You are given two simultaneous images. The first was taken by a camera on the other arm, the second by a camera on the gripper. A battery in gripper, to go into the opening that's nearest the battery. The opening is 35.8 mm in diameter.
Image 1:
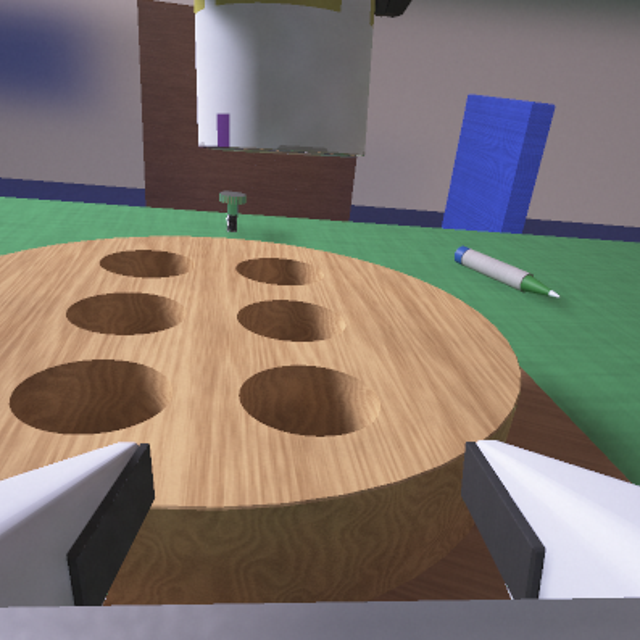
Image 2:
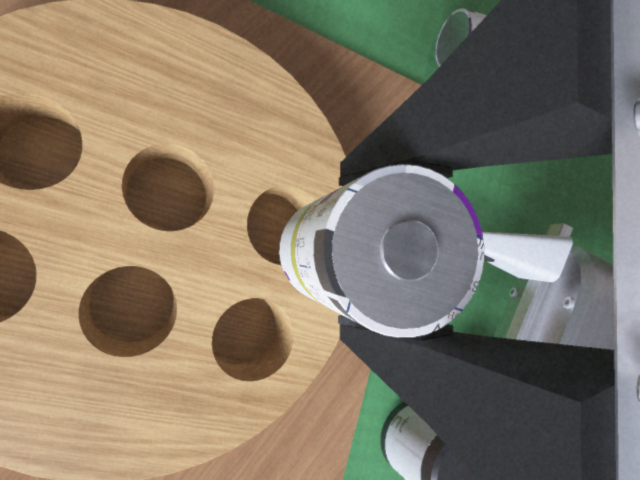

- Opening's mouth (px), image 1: (310, 397)
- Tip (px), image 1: (282, 153)
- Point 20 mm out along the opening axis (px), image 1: (318, 323)
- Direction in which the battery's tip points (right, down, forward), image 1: [-0.05, 0.93, 0.36]
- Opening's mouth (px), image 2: (286, 225)
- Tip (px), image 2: (330, 250)
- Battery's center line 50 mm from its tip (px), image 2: (386, 250)
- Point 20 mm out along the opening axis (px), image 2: (300, 223)
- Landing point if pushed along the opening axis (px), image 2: (282, 250)
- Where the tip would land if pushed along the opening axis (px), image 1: (266, 398)
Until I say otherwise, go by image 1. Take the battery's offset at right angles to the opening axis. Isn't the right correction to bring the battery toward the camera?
No
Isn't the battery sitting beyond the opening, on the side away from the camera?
No
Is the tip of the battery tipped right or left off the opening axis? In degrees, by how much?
Right, 3°
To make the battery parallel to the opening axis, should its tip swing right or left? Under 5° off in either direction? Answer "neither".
neither
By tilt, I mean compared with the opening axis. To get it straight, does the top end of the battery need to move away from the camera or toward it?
Toward
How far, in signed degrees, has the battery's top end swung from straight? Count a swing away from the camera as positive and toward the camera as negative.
+7°
